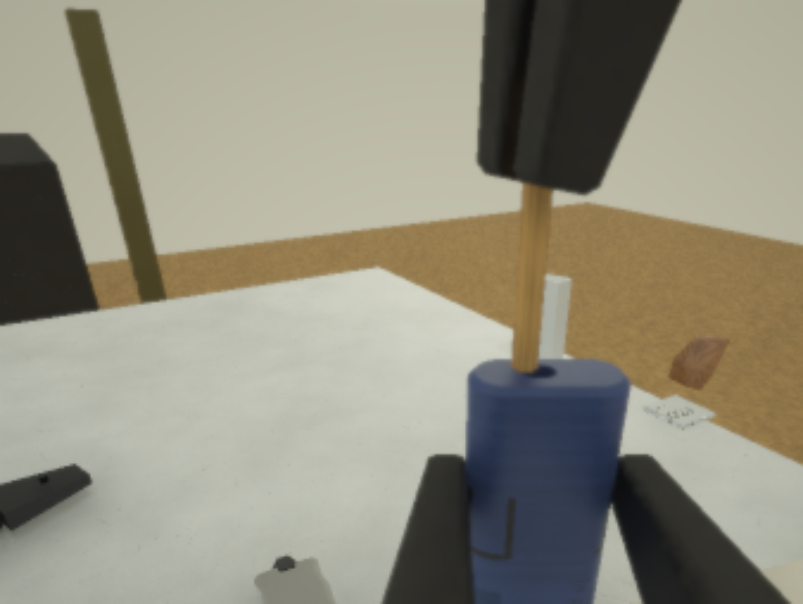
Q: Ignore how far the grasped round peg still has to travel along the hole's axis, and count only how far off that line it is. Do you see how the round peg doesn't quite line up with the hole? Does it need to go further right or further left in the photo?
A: It needs to go further right.
